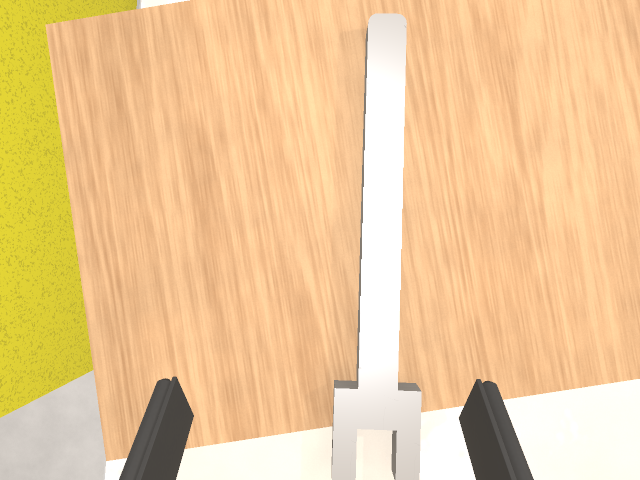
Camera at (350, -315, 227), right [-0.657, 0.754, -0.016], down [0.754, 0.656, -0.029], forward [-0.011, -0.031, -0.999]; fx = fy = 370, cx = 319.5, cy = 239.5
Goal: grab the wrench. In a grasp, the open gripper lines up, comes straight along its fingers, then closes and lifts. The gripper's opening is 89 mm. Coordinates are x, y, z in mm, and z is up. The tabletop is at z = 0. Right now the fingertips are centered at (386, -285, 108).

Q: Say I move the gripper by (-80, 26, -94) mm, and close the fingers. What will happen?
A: A finger hits the wrench on the way in.
